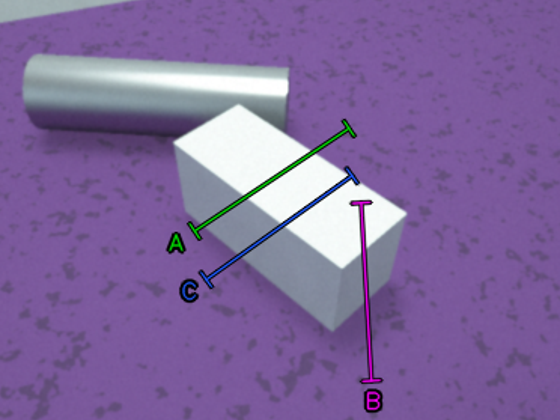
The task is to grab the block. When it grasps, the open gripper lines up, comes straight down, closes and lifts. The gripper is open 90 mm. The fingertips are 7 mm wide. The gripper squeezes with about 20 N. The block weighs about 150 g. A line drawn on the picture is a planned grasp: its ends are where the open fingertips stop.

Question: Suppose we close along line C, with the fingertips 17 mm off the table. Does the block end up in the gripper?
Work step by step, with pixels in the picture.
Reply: Open fingertips: [206, 279] and [352, 175]
Way in: clear.
The fingers overlap it by 27 mm from their tips.
Width at the pads: 37 mm
Once gripped, the pads press on it head-on.
Weight: about 150 g
Center of mass: [282, 212], 3 mm horizontally from the middle of where it's gripped
The pads can hold that.
Answer: Yes
